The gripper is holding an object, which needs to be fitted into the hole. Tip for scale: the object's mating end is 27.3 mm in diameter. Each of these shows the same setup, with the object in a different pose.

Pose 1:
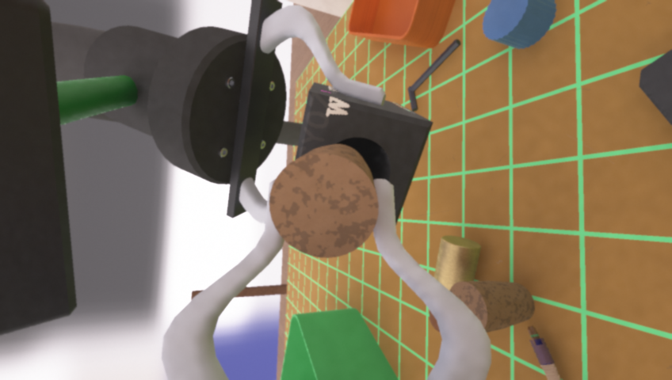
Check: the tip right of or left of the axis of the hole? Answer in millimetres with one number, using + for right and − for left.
-7

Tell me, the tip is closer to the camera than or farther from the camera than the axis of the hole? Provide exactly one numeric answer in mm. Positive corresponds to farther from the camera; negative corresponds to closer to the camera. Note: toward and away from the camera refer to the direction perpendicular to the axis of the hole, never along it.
-2

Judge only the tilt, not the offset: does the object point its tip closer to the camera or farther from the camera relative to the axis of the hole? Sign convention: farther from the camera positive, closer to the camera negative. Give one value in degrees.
8.1
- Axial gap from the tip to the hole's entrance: 2 mm

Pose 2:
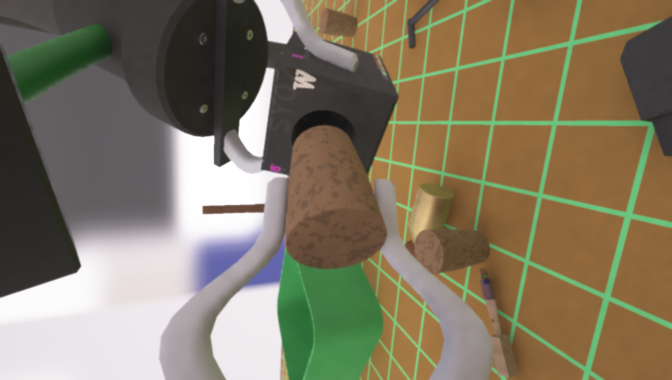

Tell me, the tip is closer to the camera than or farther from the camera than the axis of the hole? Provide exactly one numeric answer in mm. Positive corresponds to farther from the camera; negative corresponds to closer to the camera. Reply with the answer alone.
-4

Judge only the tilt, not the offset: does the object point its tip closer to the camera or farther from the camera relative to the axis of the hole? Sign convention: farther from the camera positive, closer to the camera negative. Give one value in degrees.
-7.2
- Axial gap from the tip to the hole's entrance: 15 mm

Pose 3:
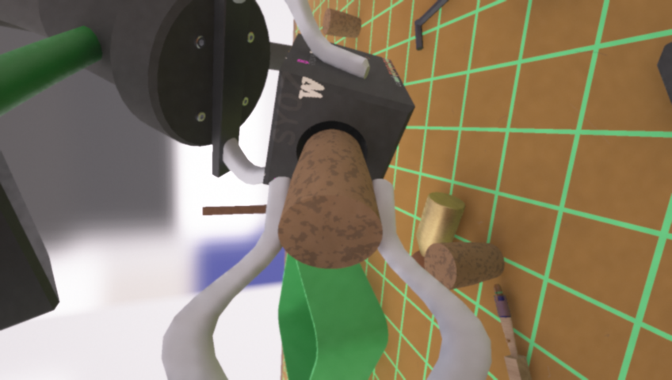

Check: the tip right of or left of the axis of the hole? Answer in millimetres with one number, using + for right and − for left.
0

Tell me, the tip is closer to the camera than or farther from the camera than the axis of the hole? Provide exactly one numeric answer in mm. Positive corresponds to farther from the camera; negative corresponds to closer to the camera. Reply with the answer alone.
0

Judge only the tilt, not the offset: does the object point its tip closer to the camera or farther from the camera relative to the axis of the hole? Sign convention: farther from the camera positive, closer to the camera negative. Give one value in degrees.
0.0
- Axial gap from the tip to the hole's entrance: 2 mm

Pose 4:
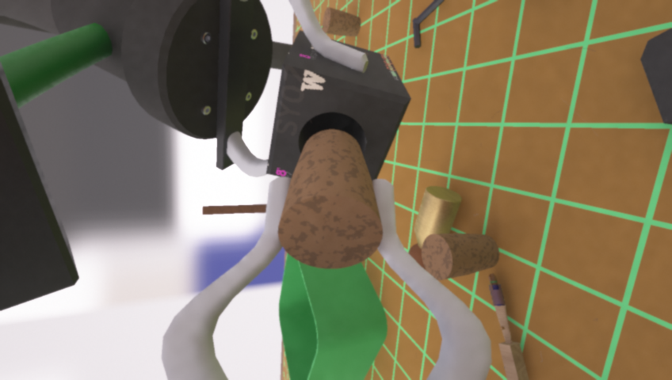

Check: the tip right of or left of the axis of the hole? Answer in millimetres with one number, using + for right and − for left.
0

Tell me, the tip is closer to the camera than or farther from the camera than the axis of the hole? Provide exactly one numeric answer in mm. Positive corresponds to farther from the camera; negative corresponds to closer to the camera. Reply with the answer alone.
0

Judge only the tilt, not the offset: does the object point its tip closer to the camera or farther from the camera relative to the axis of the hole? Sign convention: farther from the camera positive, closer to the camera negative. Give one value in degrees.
0.0
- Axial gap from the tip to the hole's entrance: 10 mm

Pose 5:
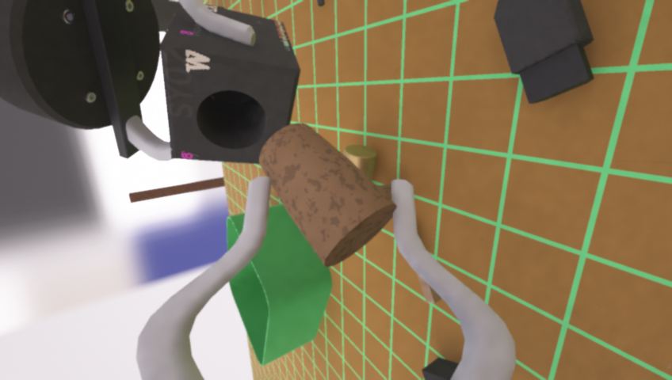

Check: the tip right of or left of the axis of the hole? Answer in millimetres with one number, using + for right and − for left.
20

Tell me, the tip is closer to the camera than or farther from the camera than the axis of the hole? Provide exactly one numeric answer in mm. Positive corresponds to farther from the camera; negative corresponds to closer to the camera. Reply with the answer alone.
-4

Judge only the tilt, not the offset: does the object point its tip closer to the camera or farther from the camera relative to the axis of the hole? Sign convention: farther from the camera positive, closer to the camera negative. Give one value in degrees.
-12.2
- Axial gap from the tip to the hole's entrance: 27 mm

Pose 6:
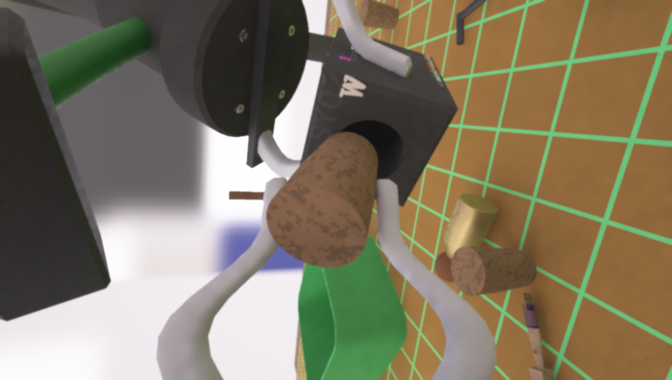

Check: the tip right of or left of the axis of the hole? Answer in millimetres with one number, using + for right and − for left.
-7

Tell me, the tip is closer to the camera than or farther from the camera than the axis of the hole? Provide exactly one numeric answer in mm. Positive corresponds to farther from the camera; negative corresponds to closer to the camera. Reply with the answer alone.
2

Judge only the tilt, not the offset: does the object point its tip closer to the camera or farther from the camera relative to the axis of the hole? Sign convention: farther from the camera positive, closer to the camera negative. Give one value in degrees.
4.9
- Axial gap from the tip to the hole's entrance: 3 mm

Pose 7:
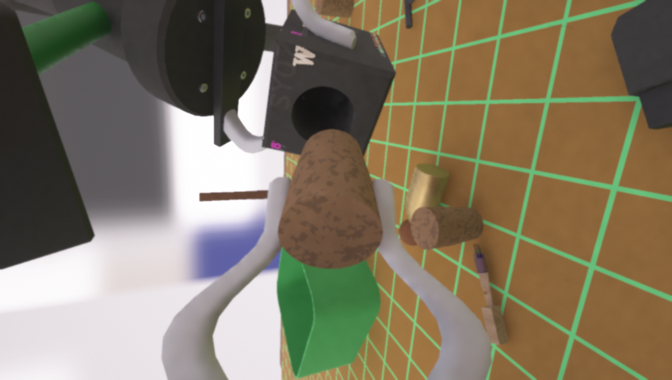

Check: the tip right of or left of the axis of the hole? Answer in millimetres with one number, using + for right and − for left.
4

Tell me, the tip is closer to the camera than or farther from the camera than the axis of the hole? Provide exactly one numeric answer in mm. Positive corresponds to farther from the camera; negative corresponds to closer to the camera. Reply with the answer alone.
4

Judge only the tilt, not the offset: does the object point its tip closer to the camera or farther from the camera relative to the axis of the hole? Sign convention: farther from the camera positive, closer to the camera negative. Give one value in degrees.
2.5
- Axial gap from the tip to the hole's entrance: 25 mm

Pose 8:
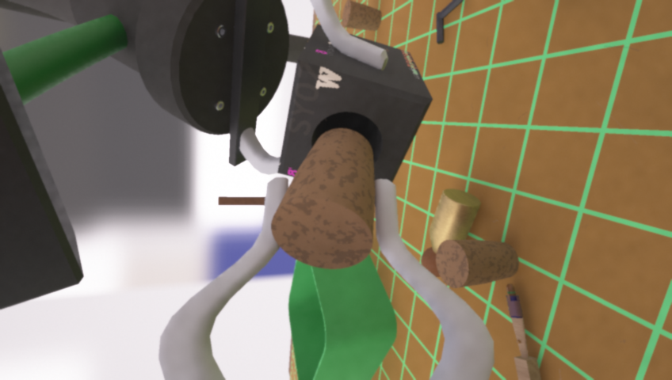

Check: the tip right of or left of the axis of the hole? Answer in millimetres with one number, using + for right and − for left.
-1

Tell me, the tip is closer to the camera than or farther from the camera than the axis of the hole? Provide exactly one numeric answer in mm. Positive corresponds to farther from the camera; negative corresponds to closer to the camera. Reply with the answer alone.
2

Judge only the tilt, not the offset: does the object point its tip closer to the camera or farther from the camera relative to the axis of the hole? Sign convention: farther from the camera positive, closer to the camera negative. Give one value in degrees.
-2.0
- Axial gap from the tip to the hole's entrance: 5 mm
